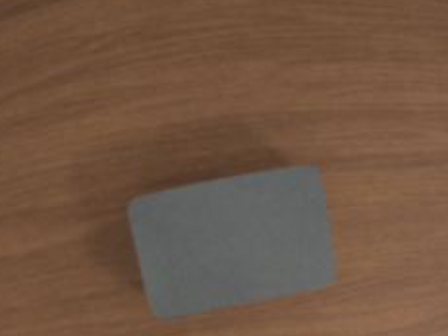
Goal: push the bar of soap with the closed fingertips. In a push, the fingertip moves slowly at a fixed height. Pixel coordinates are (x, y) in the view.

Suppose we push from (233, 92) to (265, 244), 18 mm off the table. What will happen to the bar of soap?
It slides, and turns clockwise by about 30° (seen from above).
